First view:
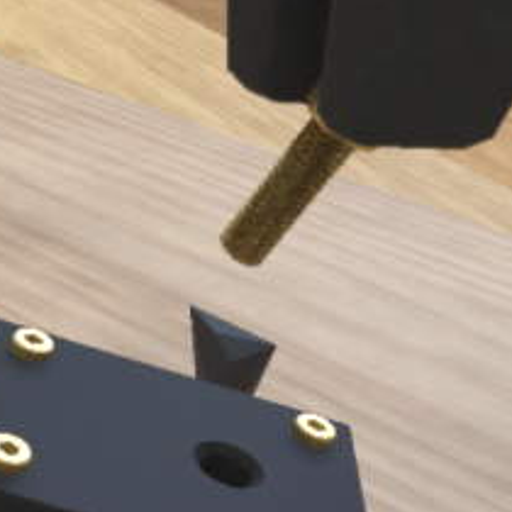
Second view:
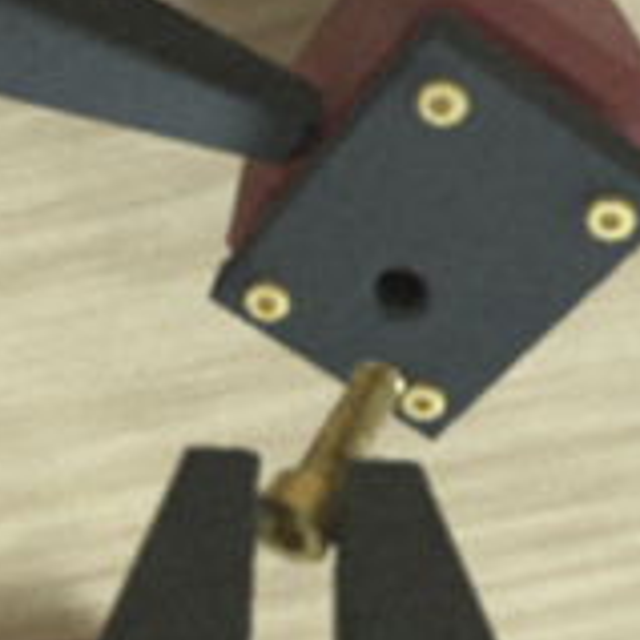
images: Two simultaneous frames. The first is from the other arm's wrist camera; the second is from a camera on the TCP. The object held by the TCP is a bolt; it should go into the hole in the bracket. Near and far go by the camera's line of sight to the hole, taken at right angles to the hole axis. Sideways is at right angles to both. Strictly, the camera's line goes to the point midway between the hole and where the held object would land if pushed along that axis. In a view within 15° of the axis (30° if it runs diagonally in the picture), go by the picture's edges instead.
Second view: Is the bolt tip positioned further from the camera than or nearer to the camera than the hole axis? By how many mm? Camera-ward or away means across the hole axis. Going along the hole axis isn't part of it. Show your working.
The second view: tip at [379, 379], hole at [397, 294]
The first view: tip at [240, 249], hole at [228, 464]
Let g be the gap along the axis, d the offset away from the second view's camera, and s the offset to the right in the second view
s ≈ -0.1 mm
In the second view it looks 8.5 mm out along the axis: 0.61 g + 0.79 d = 8.5
In the first view it looks 19.4 mm out along the axis: 0.85 g + 0.35 d + 0.4 s = 19.4
Solving: g = 27.0 mm, d = -10.1 mm
Answer: nearer, 10.1 mm

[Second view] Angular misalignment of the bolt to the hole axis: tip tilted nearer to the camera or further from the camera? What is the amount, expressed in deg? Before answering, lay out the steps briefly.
If it were straight, the bolt would be seen about 41° from end-on
It's seen about 49° from end-on
Its rear end leans 49 - 41 = 8° further from the camera, so its tip points nearer to the camera
Answer: nearer, 8°

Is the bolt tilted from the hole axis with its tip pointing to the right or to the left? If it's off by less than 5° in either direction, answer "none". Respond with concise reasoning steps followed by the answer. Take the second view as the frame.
Tip at [379, 379]
20 mm back along its center line: [290, 529]
If it were straight, that would be at [350, 530]
The difference has a component of 59.4 px to the left
At about 11.55 px/mm, that's 59.4 / 11.55 = 5.1 mm
Its rear end leans asin(5.1 / 20) = 15° that way, so its tip points to the right
Answer: right

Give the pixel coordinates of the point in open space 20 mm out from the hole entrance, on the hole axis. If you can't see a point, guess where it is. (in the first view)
[296, 313]

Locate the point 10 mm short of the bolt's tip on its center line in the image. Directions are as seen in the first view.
[300, 174]

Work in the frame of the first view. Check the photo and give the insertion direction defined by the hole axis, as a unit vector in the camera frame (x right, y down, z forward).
[-0.25, 0.82, 0.51]

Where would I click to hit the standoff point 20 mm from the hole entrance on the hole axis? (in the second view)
[375, 408]

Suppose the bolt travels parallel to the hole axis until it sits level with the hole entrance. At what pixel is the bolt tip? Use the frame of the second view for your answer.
[410, 225]

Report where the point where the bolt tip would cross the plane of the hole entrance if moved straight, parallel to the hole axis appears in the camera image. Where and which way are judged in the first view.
[151, 464]
